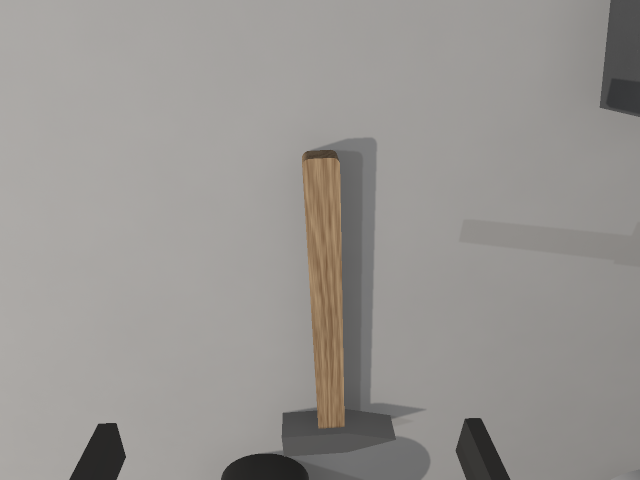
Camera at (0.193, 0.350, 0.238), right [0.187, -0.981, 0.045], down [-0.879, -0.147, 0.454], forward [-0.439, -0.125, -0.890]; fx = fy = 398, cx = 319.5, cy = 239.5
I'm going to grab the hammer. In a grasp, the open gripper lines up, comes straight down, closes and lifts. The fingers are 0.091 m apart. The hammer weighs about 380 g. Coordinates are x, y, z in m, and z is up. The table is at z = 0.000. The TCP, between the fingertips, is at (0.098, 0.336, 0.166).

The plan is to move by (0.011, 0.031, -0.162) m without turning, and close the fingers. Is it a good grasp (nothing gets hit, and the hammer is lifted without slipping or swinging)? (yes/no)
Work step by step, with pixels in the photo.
Open fingertips: (174, 181) and (325, 184)
Their height above the table: 0.005 m
Way in: a finger hits the hammer at (333, 201).
Answer: no

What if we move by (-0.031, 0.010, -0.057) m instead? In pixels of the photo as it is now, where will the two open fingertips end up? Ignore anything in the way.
(154, 363) and (367, 362)

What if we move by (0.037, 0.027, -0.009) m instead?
(13, 290) and (394, 292)

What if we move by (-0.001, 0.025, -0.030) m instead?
(78, 351) and (357, 350)

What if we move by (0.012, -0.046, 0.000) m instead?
(303, 425) and (629, 420)
